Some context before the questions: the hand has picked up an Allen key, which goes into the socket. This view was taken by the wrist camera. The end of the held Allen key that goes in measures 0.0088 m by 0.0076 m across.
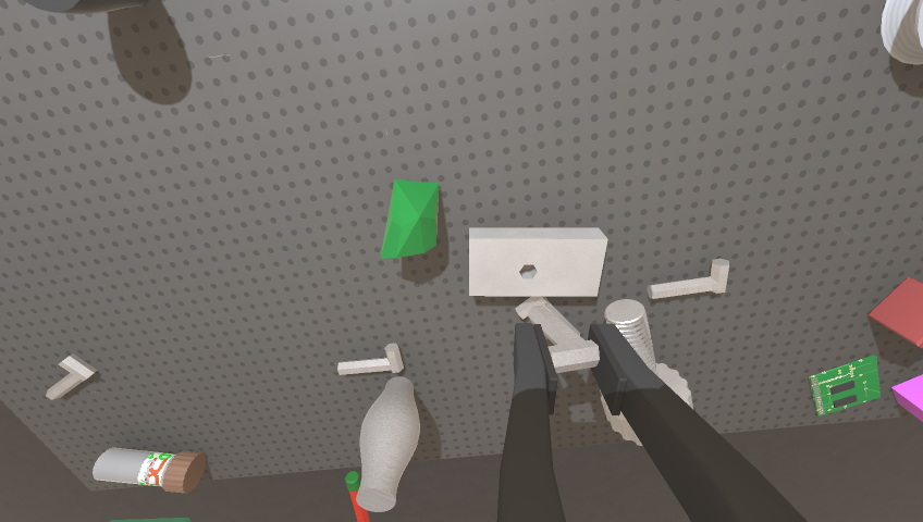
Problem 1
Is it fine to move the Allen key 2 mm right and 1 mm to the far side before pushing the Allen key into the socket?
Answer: No. Tilt the Allen key's rear end 17° left and 7° to the far side, pivoting on its tip. Then make that move, and guide it straight in.
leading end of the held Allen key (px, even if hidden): (536, 313)
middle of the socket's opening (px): (528, 271)
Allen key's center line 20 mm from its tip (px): (558, 333)
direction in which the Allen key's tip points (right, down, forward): [-0.24, -0.25, 0.94]
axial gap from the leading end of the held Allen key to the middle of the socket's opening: 37 mm
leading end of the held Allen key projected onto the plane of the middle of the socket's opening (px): (524, 271)
